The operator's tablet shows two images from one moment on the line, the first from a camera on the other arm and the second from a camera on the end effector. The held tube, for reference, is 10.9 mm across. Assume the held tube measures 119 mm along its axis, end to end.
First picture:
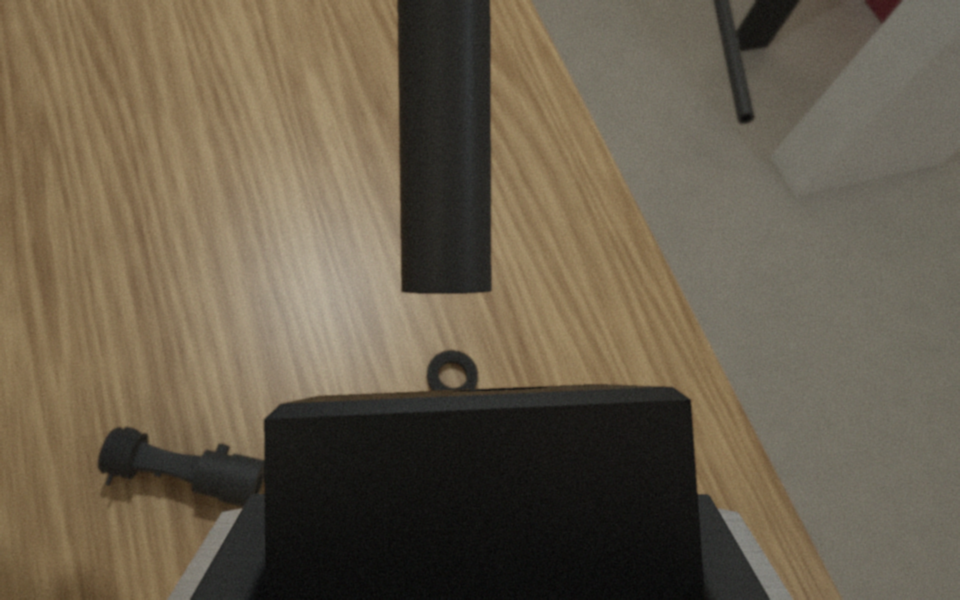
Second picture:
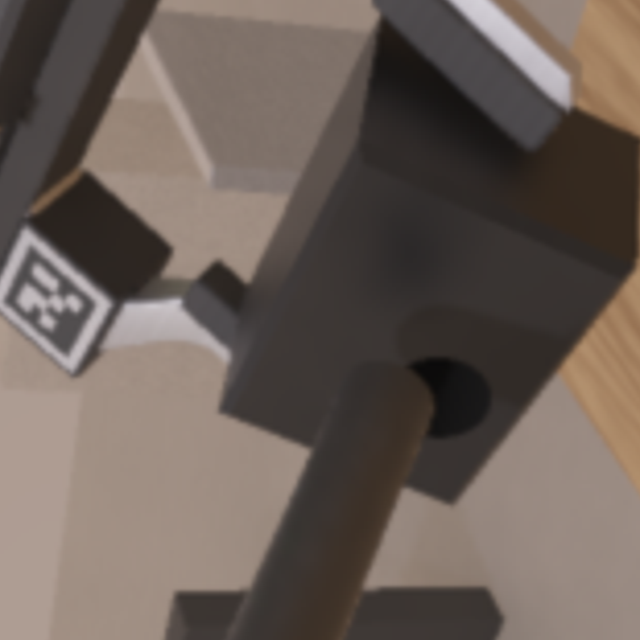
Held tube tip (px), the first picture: (446, 291)
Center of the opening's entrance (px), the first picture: (499, 389)
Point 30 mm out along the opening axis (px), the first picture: (489, 167)
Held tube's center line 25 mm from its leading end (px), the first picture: (444, 78)
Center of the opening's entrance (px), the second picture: (438, 398)
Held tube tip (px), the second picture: (385, 401)
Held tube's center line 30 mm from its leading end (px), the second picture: (307, 586)
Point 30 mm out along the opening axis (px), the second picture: (415, 585)
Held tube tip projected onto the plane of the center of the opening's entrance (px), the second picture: (396, 328)
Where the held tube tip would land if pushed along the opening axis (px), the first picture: (450, 393)
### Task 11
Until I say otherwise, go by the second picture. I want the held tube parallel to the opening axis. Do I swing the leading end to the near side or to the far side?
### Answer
Near side
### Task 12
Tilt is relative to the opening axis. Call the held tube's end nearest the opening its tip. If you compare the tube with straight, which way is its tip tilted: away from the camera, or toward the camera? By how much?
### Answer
Away from the camera, 3 degrees
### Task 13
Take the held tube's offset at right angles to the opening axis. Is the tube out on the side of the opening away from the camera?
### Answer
No
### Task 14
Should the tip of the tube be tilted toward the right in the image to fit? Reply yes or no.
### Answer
no
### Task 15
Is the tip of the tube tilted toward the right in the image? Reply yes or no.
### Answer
yes
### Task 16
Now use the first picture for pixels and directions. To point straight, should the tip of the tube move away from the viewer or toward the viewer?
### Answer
toward
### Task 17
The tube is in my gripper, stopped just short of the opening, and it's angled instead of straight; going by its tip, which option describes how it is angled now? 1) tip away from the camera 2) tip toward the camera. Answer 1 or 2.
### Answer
1
